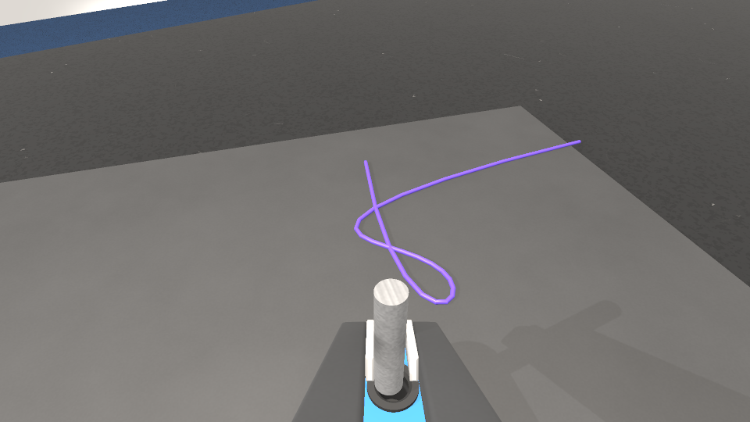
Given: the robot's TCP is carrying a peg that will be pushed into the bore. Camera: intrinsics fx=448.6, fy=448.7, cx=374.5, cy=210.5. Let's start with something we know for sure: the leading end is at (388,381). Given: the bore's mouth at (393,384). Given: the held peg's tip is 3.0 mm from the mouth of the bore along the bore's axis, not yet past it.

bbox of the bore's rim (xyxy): [377, 370, 408, 399]
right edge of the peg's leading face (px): (402,382)
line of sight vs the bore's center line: 30 degrees
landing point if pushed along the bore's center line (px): (388,387)

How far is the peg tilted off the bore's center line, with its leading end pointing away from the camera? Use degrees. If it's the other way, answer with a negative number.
0

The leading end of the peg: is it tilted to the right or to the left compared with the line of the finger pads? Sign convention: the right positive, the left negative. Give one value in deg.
0

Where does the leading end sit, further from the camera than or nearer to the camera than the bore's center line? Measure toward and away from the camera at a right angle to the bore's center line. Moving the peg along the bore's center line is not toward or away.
nearer

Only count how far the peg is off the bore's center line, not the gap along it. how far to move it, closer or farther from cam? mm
farther, 1.0 mm
